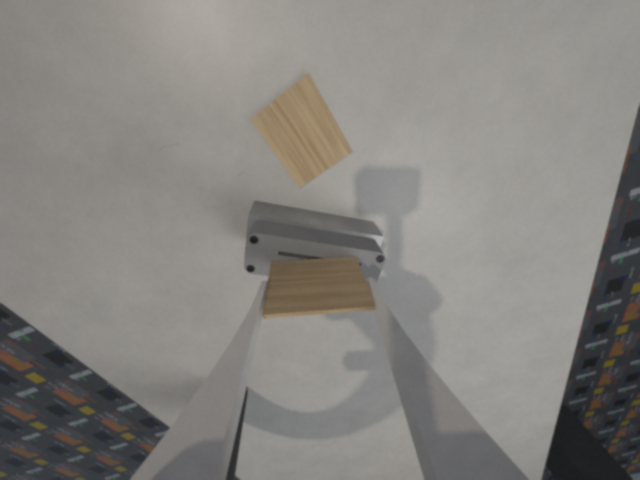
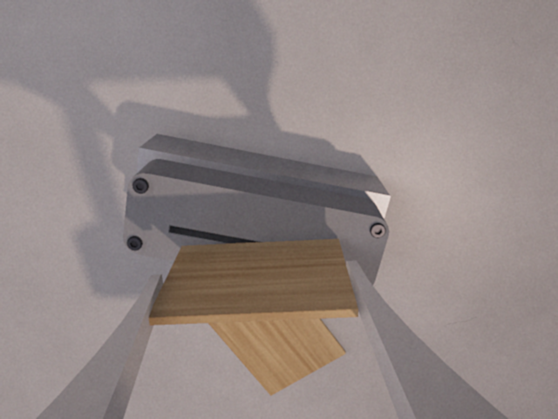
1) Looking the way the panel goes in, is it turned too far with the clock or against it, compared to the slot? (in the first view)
Against it

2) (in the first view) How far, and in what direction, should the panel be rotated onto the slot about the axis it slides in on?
14 degrees clockwise

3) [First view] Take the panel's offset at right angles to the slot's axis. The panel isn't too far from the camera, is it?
No, it isn't.

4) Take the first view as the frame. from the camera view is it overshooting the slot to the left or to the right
to the left

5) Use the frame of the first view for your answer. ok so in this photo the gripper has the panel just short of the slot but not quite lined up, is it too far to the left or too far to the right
too far to the left

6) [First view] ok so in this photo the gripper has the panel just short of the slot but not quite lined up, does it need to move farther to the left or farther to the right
farther to the right
